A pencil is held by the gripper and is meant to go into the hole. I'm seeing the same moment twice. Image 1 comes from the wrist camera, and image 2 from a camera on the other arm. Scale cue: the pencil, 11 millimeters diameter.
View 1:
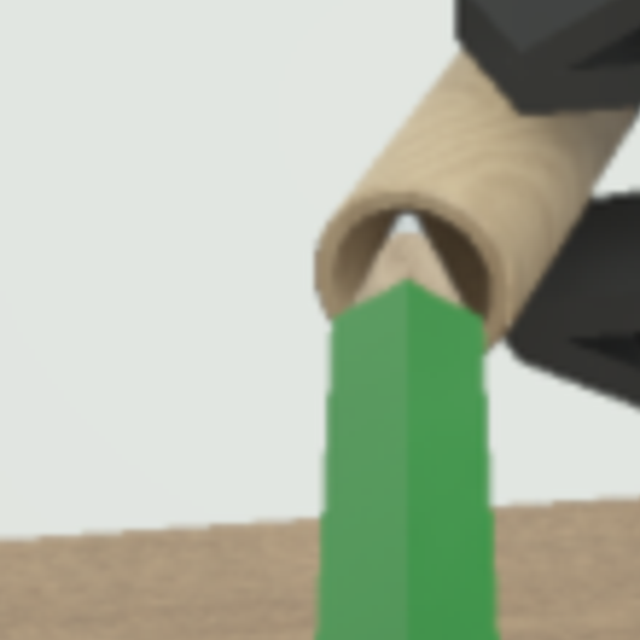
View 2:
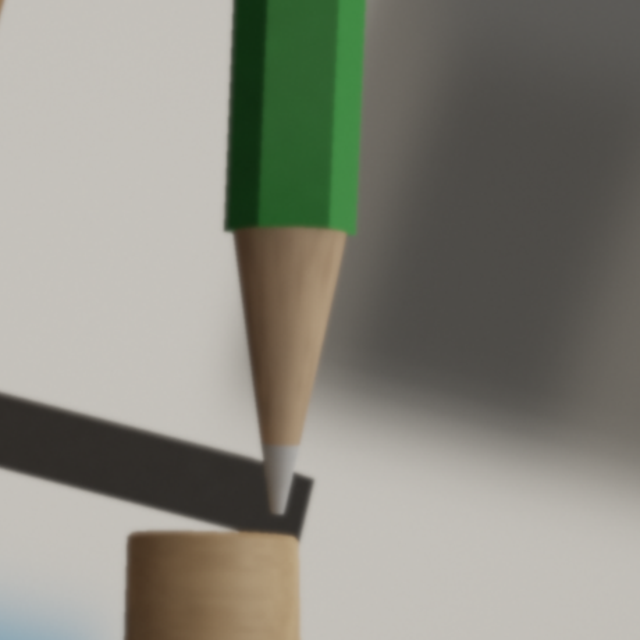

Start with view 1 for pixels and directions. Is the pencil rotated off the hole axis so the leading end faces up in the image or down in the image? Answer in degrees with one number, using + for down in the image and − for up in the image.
+2

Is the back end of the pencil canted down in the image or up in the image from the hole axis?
up

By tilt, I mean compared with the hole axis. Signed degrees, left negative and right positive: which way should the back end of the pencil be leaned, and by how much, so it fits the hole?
-16°

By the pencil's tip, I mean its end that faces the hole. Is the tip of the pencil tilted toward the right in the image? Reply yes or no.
no

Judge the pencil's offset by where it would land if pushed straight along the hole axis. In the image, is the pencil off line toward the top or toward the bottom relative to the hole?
Toward the top

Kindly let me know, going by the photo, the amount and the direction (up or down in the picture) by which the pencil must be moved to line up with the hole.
Down, 5.5 mm

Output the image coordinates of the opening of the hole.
(412, 283)

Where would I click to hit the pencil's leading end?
(407, 222)

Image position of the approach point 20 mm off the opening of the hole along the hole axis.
(327, 405)

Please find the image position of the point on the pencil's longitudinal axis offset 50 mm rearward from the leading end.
(407, 544)

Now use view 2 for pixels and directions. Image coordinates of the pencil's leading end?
(277, 512)

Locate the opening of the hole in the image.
(211, 535)

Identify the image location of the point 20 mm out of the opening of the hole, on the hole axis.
(213, 311)

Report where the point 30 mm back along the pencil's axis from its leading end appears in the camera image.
(292, 158)

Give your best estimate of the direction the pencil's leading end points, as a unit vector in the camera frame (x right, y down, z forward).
[-0.04, 1.00, 0.02]

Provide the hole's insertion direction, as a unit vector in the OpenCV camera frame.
[-0.04, 0.97, -0.25]

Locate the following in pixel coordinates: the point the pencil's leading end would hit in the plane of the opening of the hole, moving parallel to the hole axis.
(277, 537)

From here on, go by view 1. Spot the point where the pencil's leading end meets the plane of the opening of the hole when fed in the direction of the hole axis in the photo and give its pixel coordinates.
(415, 211)

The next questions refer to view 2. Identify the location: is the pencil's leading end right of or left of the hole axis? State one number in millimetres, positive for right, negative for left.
+5.5

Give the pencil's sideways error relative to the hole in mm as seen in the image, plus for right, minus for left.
+5.5 mm
